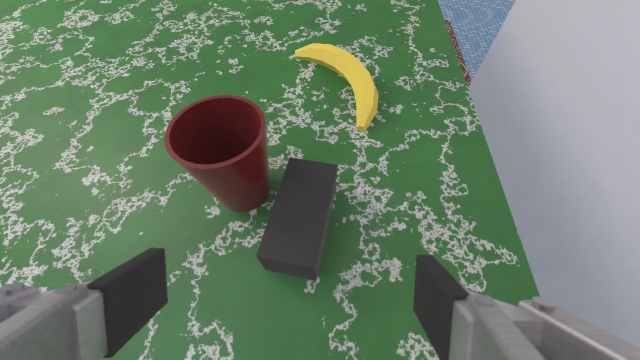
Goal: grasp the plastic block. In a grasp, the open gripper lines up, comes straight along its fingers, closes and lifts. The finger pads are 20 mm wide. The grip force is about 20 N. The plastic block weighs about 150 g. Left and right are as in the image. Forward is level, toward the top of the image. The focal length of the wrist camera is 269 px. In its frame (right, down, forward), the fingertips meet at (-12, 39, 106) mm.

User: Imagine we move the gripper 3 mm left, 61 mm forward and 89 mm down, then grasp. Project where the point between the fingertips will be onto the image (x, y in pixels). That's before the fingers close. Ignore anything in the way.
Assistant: (301, 224)

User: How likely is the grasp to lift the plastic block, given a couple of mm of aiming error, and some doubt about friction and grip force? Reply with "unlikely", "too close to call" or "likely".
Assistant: likely

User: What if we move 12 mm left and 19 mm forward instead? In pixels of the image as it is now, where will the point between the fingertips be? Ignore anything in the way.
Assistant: (264, 233)

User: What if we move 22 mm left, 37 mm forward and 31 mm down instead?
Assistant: (261, 224)

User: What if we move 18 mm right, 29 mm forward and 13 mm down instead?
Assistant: (331, 223)

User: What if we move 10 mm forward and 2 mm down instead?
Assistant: (291, 256)

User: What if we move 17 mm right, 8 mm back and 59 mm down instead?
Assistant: (329, 317)

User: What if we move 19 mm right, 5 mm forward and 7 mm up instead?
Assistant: (337, 260)
